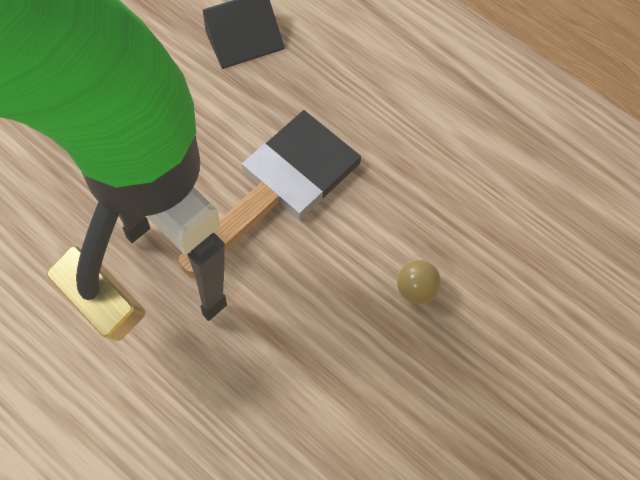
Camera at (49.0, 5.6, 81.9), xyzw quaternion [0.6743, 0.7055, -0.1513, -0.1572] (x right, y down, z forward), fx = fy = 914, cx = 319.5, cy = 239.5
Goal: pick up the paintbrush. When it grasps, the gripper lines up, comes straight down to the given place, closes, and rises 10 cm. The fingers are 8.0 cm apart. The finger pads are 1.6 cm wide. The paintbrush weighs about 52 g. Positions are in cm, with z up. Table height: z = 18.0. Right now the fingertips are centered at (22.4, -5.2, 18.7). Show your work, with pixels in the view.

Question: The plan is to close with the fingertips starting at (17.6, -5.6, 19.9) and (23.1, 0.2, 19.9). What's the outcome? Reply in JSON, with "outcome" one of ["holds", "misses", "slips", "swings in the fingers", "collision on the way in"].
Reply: Open fingertips: (175, 206) and (246, 276)
Their height above the table: 1.9 cm
Way in: clear.
Between the pads: nothing. They close 0.7 cm short of it.
Answer: {"outcome": "misses"}
